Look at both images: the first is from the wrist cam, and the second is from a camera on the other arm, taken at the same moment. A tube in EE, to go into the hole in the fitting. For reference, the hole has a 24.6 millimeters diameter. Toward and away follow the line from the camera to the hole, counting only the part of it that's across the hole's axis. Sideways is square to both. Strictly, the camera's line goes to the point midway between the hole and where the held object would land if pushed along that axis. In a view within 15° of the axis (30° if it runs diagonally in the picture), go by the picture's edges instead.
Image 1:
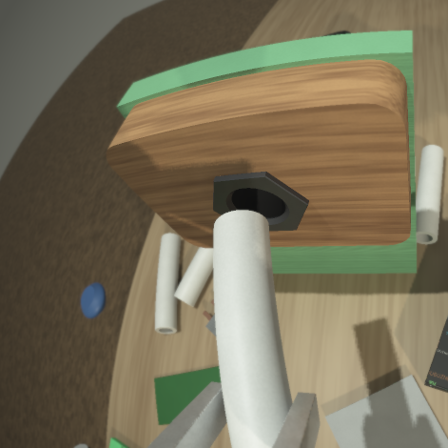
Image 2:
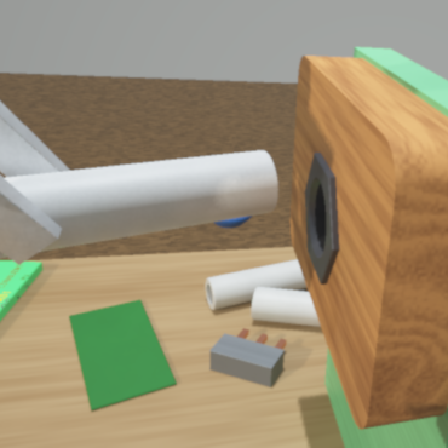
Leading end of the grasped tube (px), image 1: [241, 227]
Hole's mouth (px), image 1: [257, 207]
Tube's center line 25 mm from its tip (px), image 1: [244, 291]
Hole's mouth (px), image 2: [317, 217]
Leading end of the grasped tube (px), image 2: [265, 181]
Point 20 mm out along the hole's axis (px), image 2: [260, 220]
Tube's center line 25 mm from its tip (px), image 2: [187, 192]
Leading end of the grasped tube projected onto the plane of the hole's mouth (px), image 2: [323, 180]
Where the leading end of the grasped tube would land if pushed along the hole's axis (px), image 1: [253, 183]
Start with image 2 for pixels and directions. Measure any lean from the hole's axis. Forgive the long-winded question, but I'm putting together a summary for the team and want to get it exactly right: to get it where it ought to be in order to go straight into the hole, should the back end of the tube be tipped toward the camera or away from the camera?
Away
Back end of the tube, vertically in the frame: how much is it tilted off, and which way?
7°, down
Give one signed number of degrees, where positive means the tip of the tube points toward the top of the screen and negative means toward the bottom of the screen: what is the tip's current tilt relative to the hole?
7
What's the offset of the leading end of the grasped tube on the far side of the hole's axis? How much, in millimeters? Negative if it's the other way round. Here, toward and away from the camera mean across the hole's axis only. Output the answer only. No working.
-11.9
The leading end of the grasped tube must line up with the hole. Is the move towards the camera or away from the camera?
Away
